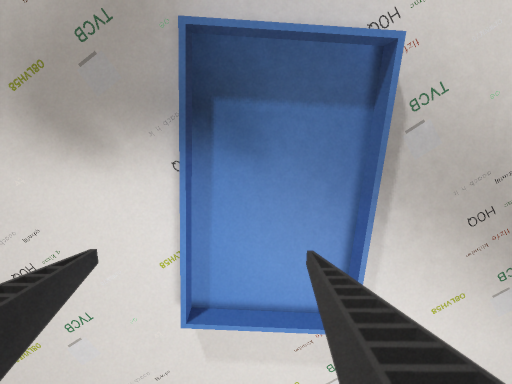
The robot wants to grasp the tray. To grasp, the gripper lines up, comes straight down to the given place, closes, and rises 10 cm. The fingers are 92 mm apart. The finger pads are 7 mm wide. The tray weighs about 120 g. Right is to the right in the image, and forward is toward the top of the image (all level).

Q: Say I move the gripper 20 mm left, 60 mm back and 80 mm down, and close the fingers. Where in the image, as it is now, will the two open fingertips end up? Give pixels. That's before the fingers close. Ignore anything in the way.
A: (137, 279) and (258, 279)

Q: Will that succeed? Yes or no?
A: Yes
